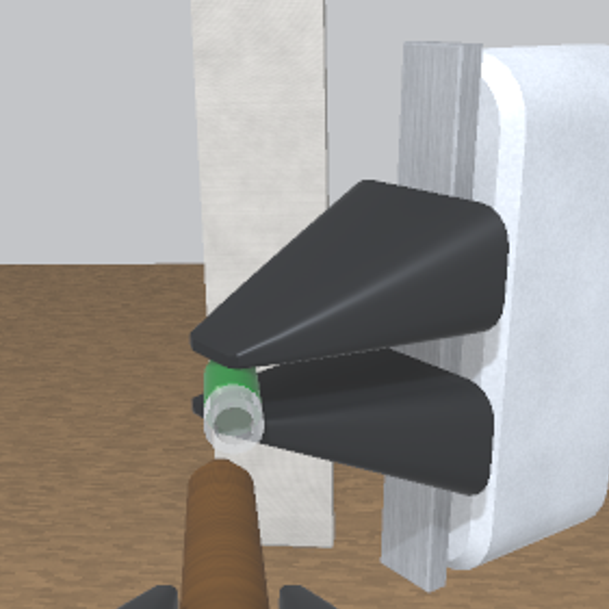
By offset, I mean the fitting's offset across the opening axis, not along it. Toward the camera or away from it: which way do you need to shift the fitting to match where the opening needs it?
Toward

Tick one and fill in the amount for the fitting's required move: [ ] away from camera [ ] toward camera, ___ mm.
Toward camera, 7 mm

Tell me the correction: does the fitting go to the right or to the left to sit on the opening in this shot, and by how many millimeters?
To the right, 3 millimeters

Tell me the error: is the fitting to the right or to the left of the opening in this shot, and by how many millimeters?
To the left, 3 millimeters
